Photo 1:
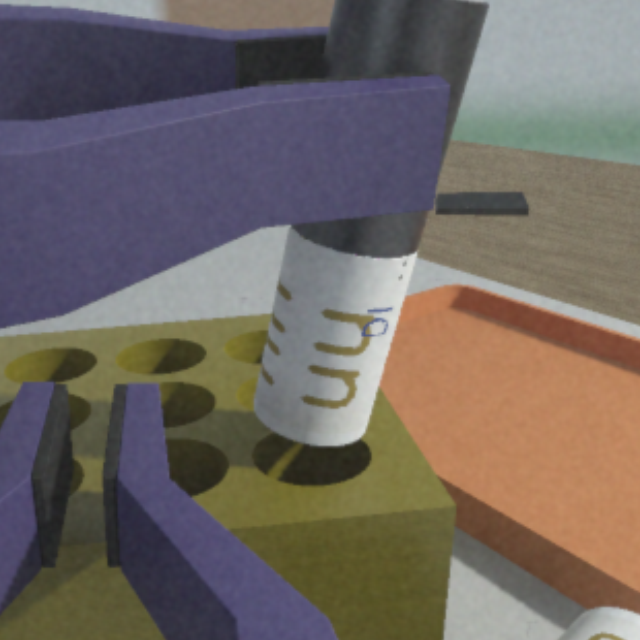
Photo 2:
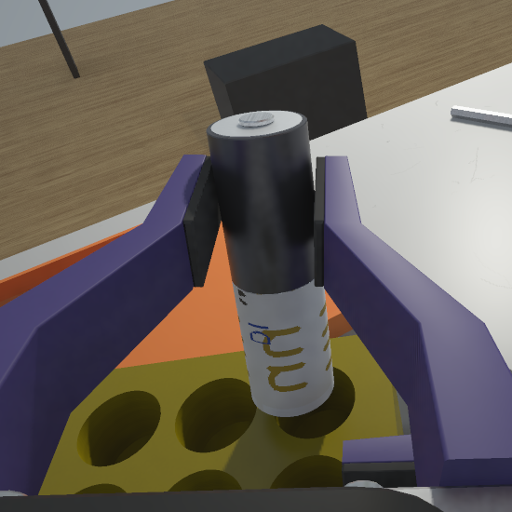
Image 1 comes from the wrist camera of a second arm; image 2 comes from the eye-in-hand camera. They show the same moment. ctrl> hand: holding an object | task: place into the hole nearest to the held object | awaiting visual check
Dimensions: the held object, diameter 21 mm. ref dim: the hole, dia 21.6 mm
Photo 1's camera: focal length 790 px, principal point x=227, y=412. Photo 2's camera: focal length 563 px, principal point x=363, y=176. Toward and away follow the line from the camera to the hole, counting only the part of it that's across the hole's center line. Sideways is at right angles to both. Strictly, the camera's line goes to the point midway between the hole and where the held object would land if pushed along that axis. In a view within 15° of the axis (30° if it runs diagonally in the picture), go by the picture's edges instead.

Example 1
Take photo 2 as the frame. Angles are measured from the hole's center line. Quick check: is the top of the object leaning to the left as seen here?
No.

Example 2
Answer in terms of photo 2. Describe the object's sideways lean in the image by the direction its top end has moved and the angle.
Right, 8°

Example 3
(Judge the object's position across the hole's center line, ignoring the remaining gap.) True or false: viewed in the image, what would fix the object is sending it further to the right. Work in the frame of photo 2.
True

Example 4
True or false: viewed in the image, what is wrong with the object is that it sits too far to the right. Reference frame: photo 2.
False

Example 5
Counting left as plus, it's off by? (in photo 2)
4 mm

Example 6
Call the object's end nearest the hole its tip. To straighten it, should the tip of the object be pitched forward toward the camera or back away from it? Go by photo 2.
The tip should be pitched back away from the camera.

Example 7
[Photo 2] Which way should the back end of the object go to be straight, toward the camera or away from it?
Toward the camera, by 9°.

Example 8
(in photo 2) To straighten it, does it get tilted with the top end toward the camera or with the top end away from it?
Top toward

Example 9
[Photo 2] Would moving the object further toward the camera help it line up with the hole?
Yes

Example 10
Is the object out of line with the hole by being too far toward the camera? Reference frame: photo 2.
No
